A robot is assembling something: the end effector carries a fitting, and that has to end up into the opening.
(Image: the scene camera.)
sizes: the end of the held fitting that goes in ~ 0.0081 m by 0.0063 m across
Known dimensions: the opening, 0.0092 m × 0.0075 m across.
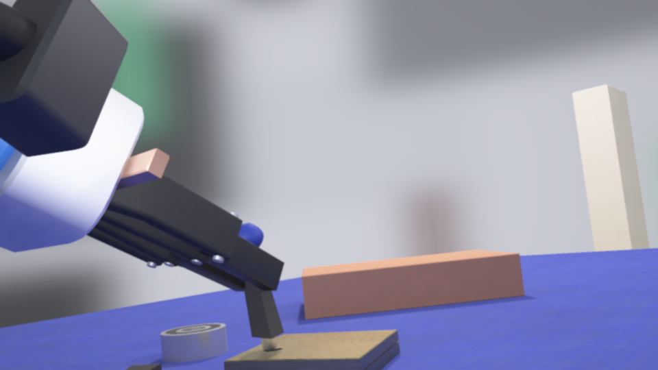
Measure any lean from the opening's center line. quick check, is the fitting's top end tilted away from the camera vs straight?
no
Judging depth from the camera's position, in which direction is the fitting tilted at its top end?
Toward the camera's position
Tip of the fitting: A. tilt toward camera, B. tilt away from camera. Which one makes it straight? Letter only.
A
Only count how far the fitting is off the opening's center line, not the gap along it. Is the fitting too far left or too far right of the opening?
left
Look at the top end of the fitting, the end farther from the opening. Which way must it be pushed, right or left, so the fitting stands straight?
Right
